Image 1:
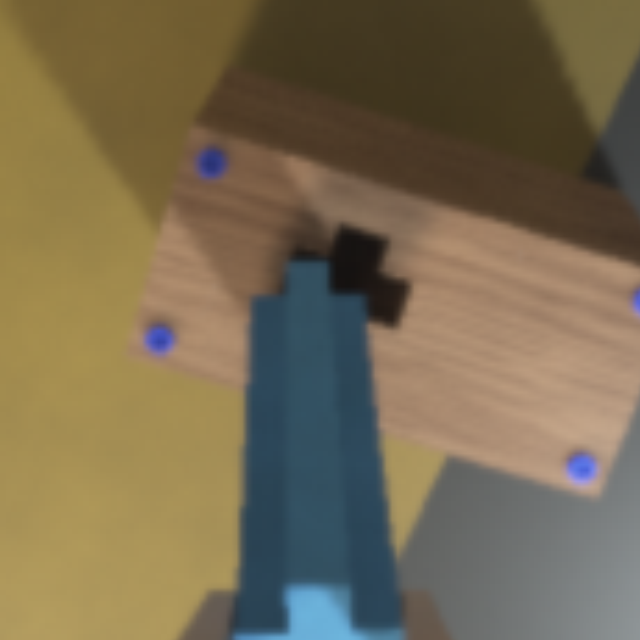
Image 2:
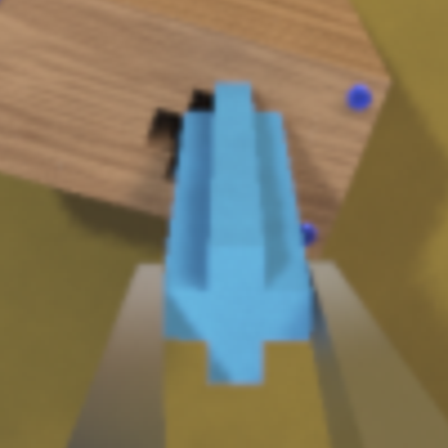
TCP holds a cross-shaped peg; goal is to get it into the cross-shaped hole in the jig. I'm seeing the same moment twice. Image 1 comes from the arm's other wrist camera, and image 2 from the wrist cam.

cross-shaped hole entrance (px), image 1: (346, 288)
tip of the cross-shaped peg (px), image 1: (307, 314)
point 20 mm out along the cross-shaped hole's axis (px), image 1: (344, 320)
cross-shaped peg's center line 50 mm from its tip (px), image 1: (312, 444)
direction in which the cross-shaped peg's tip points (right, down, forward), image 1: [-0.05, -0.44, 0.90]
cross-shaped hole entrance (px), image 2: (199, 140)
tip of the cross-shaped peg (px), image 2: (232, 129)
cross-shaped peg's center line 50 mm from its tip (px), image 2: (233, 198)
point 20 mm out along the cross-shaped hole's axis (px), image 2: (202, 176)
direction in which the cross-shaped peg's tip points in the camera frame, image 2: [0.10, -0.29, 0.95]
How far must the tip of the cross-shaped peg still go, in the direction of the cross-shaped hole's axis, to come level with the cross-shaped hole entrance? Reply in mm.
Can't tell exactly from this far: roughly 0 to 11 mm. A closer look would settle it.
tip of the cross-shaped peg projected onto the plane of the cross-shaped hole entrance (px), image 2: (231, 123)
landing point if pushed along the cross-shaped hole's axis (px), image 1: (308, 308)
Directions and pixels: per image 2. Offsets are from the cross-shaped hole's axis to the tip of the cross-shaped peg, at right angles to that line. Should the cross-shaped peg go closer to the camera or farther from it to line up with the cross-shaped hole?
Farther
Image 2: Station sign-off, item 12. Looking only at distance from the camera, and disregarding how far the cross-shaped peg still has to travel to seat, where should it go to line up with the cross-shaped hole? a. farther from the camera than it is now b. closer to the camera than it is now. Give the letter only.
a
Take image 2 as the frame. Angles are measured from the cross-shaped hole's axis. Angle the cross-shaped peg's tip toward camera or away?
toward
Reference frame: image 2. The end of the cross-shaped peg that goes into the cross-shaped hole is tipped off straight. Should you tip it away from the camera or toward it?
toward
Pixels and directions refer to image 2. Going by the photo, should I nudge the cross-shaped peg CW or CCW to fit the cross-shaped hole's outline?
Nudge it 18° CW.
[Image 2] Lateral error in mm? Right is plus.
7.5 mm
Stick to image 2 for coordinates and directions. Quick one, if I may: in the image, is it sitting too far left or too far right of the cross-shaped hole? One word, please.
right
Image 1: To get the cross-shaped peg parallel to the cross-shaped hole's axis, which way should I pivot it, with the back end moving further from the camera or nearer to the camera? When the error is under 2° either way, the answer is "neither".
nearer
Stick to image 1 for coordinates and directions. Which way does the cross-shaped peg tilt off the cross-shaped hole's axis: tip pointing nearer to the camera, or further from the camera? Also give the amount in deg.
nearer, 7°
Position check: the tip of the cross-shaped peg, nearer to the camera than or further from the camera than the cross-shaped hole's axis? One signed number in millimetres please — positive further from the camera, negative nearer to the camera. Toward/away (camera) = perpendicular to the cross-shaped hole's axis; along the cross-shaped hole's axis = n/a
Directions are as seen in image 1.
+4.6
